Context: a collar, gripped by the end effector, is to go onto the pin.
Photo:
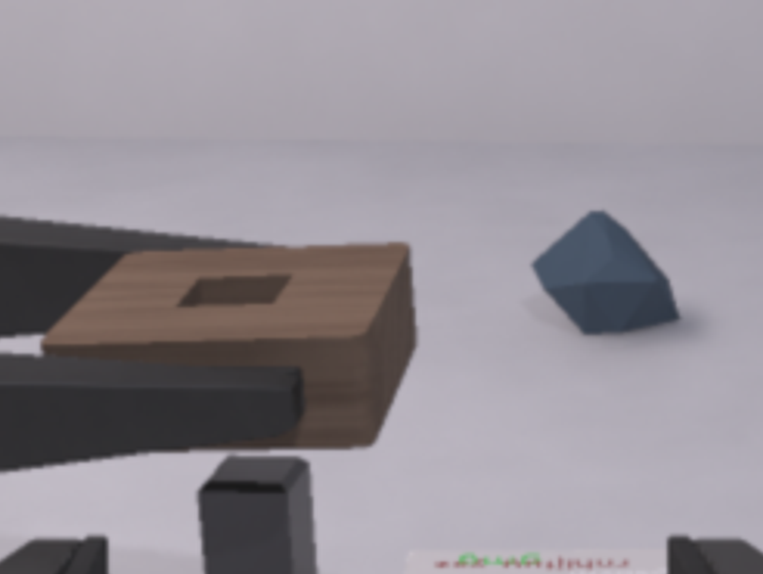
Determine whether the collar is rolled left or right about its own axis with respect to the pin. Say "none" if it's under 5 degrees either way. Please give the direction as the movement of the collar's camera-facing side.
none
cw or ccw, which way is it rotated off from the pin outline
ccw
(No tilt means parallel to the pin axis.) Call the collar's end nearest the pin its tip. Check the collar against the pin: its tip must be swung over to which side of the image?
Left
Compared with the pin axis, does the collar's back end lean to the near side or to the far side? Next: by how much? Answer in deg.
Near side, 2 degrees
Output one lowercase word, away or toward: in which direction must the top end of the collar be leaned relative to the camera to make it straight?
away
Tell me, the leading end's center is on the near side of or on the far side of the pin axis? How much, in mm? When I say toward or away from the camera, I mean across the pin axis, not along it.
0.0 mm
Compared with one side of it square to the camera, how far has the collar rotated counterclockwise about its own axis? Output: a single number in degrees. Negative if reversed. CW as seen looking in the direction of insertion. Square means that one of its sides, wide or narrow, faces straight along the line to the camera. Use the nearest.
-15
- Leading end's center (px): (247, 395)
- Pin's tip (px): (253, 468)
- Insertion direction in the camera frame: [0.05, 0.94, 0.35]
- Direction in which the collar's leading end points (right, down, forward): [0.08, 0.92, 0.38]
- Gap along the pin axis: 9.7 mm
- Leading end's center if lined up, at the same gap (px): (248, 395)
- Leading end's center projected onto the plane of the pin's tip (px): (253, 468)
